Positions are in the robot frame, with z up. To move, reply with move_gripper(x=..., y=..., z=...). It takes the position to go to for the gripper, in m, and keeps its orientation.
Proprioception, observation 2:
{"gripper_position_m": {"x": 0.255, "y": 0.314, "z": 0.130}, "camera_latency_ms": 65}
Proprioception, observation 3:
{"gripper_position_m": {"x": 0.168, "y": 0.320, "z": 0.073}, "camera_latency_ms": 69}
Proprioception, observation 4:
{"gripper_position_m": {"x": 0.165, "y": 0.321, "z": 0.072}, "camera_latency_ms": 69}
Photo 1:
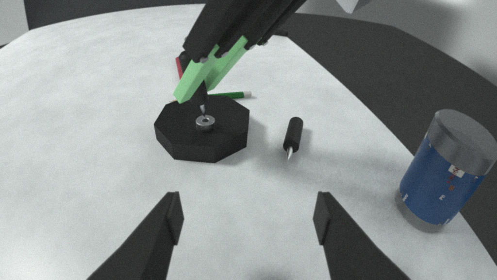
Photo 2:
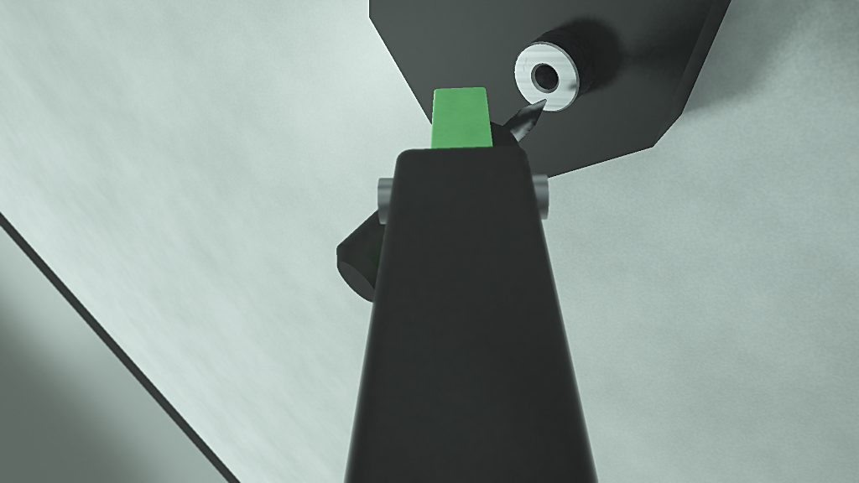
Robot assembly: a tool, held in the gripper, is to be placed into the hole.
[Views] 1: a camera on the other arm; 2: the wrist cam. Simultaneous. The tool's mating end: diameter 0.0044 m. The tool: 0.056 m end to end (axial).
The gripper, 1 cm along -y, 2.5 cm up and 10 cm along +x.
move_gripper(x=0.265, y=0.311, z=0.097)
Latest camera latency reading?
69 ms
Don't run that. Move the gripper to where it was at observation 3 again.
move_gripper(x=0.168, y=0.320, z=0.073)
